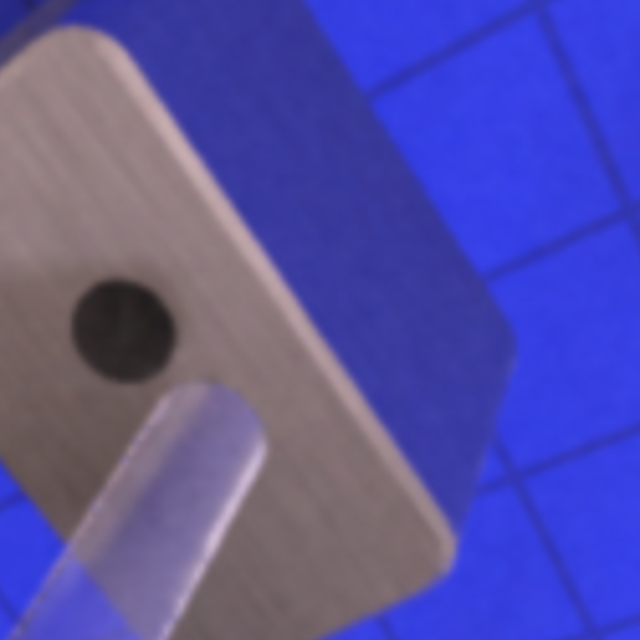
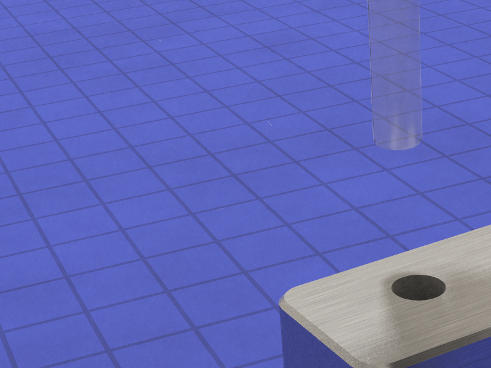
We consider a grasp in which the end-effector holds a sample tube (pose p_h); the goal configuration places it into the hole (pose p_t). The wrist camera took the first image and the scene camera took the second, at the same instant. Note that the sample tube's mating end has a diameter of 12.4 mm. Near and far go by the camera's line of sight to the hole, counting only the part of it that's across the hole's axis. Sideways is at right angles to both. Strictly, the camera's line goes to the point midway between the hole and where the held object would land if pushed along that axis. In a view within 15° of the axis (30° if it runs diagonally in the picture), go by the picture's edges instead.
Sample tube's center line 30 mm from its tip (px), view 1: (122, 581)
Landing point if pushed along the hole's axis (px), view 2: (400, 253)
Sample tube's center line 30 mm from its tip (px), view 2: (394, 27)
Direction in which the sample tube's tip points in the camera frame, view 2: [0.08, 0.91, 0.41]
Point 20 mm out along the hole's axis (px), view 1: (74, 409)
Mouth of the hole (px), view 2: (418, 287)
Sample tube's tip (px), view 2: (397, 141)
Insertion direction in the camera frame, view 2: [0.07, 0.92, 0.38]
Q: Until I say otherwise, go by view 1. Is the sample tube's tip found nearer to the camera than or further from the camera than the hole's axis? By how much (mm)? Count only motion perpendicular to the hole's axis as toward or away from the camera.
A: Nearer, 13.5 mm
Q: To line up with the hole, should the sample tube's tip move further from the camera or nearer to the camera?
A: Further
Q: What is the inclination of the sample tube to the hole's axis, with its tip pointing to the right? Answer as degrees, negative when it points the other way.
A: 2
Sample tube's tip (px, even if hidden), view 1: (210, 432)
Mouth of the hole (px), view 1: (123, 332)
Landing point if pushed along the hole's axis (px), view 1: (277, 304)
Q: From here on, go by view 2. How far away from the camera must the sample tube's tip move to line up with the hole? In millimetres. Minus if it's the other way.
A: -19.1
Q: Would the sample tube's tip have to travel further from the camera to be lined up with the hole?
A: No
